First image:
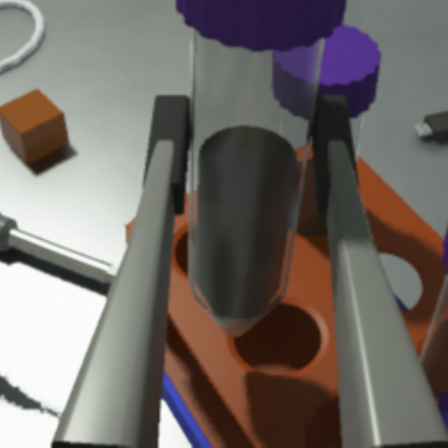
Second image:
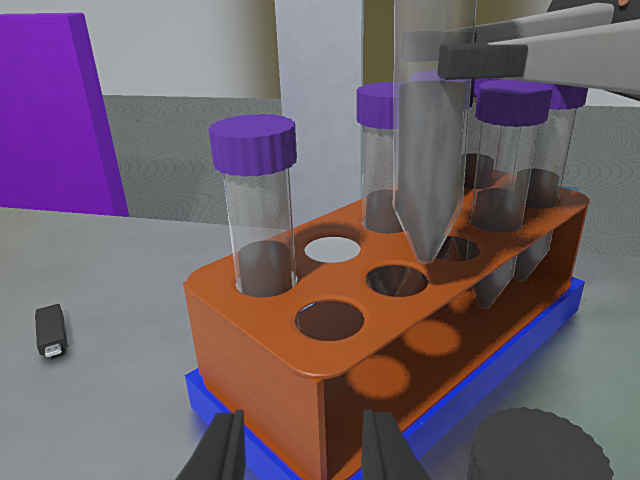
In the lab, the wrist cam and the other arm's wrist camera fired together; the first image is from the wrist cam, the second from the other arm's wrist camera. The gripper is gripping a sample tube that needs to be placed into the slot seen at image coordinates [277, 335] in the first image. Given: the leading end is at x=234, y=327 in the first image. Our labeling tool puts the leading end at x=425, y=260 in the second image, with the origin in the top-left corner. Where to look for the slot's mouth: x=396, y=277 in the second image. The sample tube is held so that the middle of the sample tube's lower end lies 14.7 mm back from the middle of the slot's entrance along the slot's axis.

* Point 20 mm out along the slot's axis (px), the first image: x=280, y=298
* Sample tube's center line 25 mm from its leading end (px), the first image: x=238, y=274
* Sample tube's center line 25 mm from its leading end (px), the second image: x=427, y=200
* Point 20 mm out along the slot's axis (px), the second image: x=398, y=235
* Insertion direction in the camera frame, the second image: [0.03, 0.88, 0.47]
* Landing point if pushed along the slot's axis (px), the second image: x=422, y=291
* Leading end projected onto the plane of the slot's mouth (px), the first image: x=234, y=354
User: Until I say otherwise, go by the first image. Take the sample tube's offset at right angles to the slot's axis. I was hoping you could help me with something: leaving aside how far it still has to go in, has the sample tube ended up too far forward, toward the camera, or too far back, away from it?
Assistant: forward
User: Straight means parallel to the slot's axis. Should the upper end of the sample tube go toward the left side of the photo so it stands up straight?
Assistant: Yes
